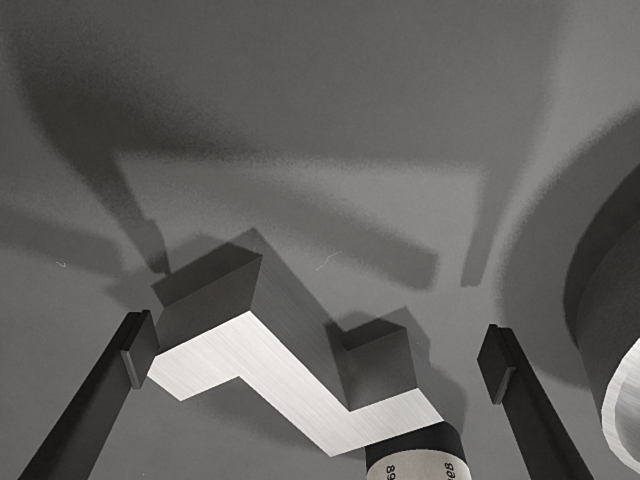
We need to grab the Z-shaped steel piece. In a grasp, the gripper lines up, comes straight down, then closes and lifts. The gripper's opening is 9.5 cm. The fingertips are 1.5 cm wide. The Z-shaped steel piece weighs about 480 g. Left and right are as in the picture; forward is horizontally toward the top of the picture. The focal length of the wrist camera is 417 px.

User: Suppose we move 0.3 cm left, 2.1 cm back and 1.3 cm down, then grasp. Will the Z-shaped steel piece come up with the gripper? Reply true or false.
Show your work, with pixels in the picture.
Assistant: Open fingertips: (173, 342) and (449, 354)
Their height above the table: 0.9 cm
Way in: a finger hits the Z-shaped steel piece at (155, 381).
Answer: false
